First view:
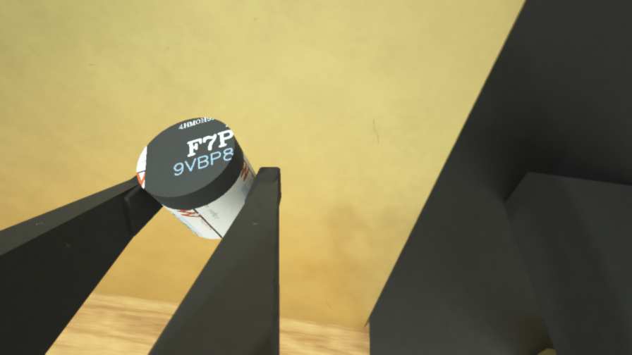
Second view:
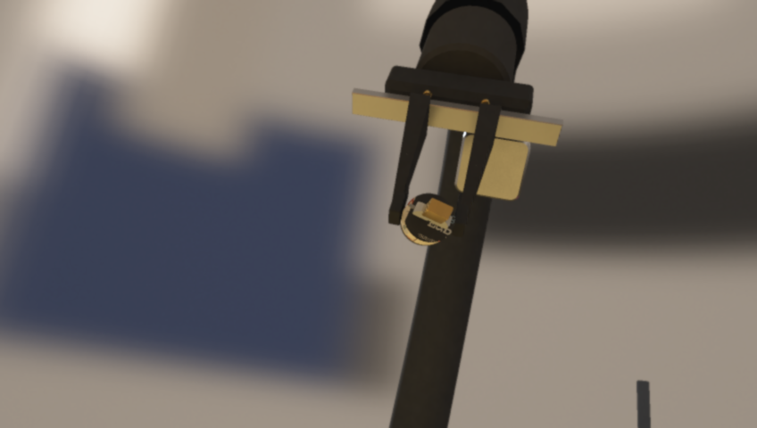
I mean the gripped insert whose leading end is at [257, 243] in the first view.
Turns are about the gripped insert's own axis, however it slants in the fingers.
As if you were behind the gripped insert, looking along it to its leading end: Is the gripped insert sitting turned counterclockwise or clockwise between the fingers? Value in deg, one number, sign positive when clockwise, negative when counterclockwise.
-13.0
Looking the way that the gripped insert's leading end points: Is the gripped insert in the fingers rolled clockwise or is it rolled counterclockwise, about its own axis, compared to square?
counterclockwise
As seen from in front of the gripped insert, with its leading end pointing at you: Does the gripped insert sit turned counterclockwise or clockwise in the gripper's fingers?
clockwise
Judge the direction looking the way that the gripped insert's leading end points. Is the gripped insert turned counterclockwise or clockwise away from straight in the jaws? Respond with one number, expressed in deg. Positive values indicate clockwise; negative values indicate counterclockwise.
-13.0
